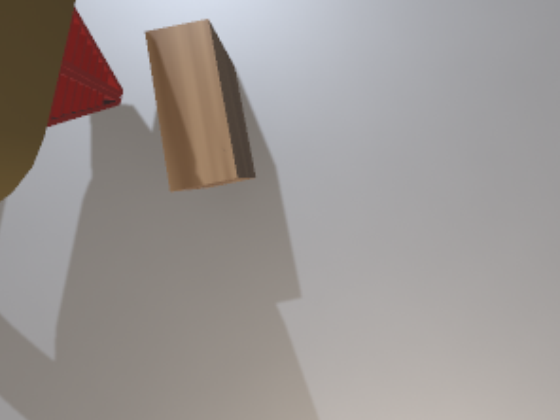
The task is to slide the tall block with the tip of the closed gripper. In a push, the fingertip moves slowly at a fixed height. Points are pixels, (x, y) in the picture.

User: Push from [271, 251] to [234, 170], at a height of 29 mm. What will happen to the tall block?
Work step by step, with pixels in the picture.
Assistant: In the picture, it goes mostly up.
The center of mass is at [209, 116].
The push's line passes through the center of mass.
Pushing up, through the center of mass, slides it with almost no turn.
Answer: It slides along with almost no turn.
